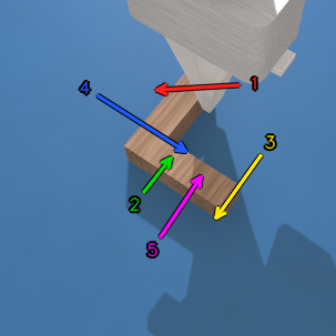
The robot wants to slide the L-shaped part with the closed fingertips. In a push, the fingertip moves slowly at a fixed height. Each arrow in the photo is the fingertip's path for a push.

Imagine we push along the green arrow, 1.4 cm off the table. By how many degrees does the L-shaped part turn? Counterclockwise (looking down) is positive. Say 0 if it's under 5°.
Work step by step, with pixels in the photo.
The push goes from (144, 191) to (170, 158).
In the photo, it goes mostly up.
The center of mass is at (180, 145).
The push's line passes through the center of mass.
Pushing up, through the center of mass, slides it with almost no turn.
Answer: 0
